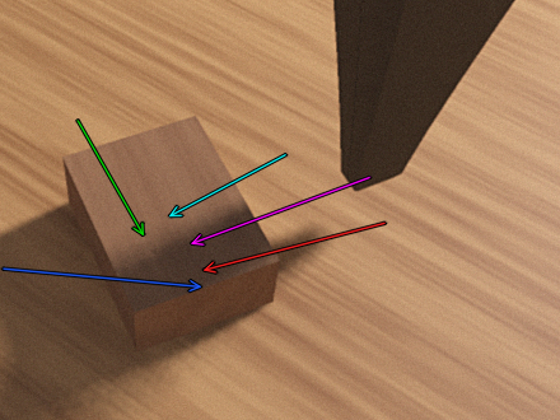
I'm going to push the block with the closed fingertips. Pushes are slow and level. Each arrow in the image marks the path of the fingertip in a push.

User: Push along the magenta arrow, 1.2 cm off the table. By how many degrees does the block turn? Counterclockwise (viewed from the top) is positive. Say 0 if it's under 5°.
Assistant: -20
